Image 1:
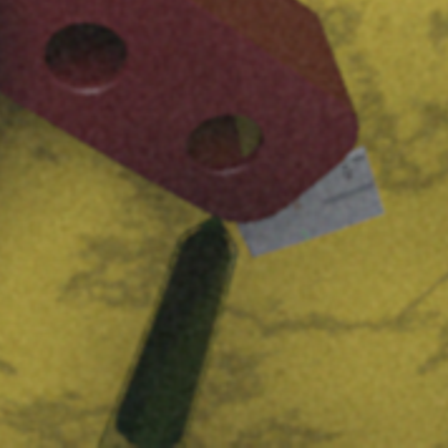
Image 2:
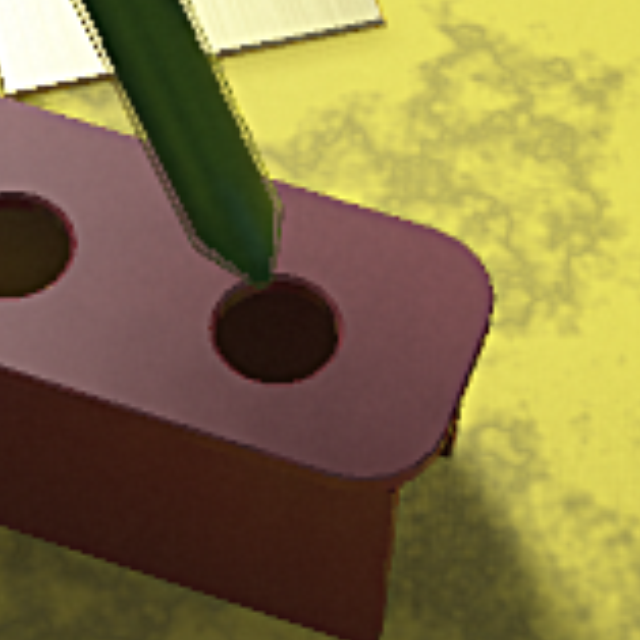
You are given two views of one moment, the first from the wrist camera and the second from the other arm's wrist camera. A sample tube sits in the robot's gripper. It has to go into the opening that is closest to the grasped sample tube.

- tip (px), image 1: (215, 221)
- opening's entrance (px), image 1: (225, 145)
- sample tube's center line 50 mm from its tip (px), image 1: (153, 415)
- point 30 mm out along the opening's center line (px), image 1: (244, 262)
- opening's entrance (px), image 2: (276, 328)
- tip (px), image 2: (263, 279)
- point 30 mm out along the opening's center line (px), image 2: (283, 173)
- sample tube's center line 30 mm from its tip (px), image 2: (174, 91)
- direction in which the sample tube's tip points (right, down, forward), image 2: [0.30, 0.61, 0.73]
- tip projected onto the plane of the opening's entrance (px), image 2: (260, 362)
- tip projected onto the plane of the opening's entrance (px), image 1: (206, 160)

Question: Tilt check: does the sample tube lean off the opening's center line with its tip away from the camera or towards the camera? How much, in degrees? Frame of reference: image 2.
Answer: towards, 7°

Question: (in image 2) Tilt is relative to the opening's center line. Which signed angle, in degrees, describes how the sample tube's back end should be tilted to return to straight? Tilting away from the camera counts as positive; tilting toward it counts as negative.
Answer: -7°

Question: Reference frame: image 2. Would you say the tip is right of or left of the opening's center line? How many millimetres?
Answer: left, 1.7 mm

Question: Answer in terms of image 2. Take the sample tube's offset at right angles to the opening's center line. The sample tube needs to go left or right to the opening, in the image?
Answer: Right

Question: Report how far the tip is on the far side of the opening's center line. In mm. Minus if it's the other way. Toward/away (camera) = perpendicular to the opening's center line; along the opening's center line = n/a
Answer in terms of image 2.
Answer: -4.8

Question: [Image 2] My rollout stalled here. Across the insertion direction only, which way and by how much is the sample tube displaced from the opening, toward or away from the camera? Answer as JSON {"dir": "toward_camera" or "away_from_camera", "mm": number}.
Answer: {"dir": "toward_camera", "mm": 4.8}

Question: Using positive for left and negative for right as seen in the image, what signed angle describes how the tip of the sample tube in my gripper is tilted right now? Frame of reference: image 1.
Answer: -13°

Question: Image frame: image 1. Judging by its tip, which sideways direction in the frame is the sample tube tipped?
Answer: Right

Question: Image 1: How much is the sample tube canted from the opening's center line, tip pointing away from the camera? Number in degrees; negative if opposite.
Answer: 16

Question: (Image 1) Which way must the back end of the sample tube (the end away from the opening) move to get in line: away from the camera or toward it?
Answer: Away from the camera

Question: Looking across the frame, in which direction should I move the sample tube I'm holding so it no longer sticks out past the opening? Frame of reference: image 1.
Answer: To the right.
